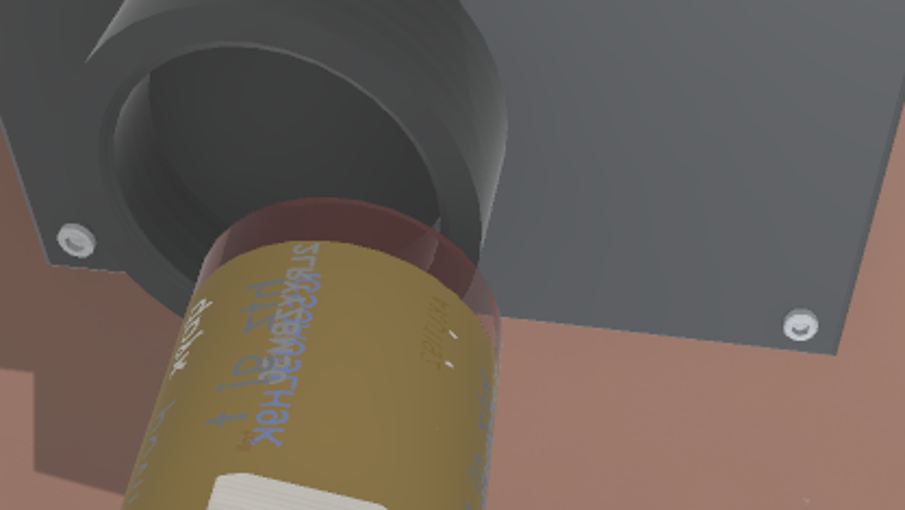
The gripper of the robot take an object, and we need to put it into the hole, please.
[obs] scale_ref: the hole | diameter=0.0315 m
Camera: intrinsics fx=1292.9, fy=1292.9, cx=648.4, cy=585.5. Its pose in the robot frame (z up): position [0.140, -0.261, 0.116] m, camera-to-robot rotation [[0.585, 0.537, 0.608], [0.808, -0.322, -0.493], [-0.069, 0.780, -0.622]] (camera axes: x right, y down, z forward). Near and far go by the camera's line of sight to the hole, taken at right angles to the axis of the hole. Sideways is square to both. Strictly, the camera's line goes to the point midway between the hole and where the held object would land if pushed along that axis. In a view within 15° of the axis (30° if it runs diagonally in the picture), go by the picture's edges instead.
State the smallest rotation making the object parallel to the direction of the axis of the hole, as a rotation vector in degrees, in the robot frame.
[3, -3, 0]
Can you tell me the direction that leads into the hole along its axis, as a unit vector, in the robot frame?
[0.00, 0.00, -1.00]
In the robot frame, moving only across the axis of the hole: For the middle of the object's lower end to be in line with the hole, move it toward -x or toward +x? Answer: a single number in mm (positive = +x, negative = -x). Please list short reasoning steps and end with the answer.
Move to the right ≈ -10.3 mm, along [0.89, 0.46, 0.00]
Move away from the viewer ≈ -4.2 mm, along [0.46, -0.89, 0.00]
x: -10.3 × 0.89 + -4.2 × 0.46 = -11.1 mm
Final answer: -11.1
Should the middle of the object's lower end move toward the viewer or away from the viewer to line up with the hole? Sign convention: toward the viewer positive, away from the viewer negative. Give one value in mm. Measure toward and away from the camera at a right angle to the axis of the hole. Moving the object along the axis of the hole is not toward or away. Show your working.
Leading end at x=355, y=311, hole at x=276, y=205
Gap along the axis ≈ 5.2 mm
Pushed straight in, it lands at x=366, y=278
Its miss has a component of 32.4 px away from the viewer
Scale that way ≈ 7.73 px/mm
Offset = 32.4 / 7.73 = 4.2 mm
Final answer: +4.2
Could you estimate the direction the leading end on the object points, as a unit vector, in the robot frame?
[-0.05, -0.05, -1.00]
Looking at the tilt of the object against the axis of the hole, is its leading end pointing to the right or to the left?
Left
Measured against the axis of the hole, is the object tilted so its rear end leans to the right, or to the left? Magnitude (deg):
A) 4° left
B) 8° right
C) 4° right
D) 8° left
C
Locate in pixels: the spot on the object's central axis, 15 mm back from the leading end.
x=332, y=417
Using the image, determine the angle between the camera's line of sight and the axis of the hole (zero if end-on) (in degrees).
40
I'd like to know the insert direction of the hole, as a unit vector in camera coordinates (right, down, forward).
[0.07, -0.78, 0.62]
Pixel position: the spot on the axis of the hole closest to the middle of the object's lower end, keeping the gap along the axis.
x=263, y=238
